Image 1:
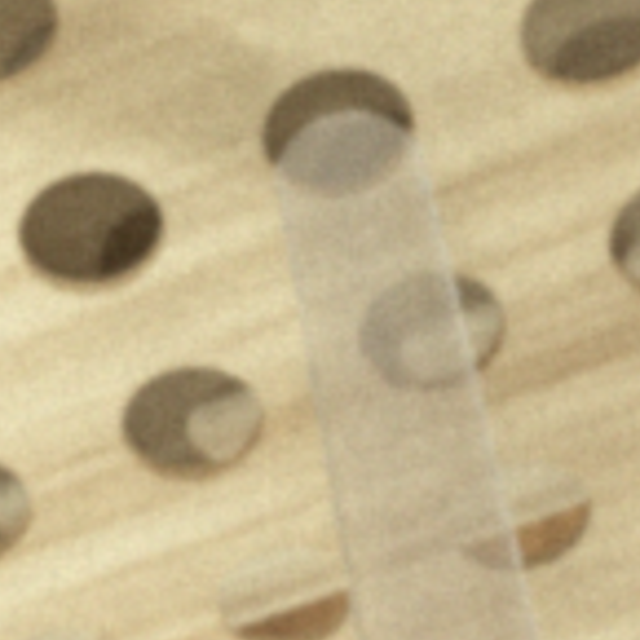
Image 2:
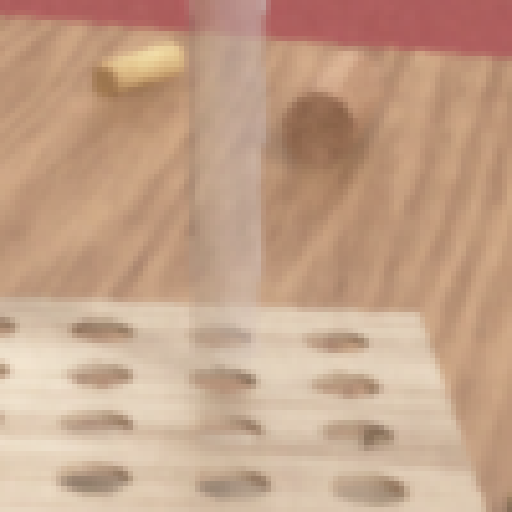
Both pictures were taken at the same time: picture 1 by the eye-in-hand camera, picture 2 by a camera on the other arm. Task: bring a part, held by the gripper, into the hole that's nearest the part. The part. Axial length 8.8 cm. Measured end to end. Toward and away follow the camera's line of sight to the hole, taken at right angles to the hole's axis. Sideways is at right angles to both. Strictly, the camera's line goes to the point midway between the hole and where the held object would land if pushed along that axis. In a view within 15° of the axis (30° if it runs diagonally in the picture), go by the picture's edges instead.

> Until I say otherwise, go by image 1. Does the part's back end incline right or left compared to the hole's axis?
left
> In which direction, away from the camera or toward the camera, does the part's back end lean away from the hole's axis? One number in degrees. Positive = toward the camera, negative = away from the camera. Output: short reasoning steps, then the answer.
If it were straight, the part would be seen about 32° from end-on
It's seen about 39° from end-on
Its back end leans 39 - 32 = 7° away from the camera, so its leading end points toward the camera
So: -7
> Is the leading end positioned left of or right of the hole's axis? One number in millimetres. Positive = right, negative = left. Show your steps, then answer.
Leading end at (347, 165), hole at (337, 133)
Gap along the axis ≈ 4.3 mm
Pushed straight in, it lands at (338, 131)
Its miss has a component of 1.4 px right
Scale that way ≈ 15.65 px/mm
Offset = 1.4 / 15.65 = 0.1 mm
So: 0.1
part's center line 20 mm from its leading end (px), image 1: (390, 369)
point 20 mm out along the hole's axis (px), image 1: (381, 299)
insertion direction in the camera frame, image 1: [0.07, -0.56, 0.82]
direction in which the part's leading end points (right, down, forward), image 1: [0.06, -0.66, 0.75]
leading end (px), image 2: (225, 351)
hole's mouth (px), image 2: (222, 379)
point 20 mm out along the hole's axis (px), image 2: (230, 246)
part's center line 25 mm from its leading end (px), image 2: (226, 189)
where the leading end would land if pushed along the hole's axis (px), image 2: (223, 379)
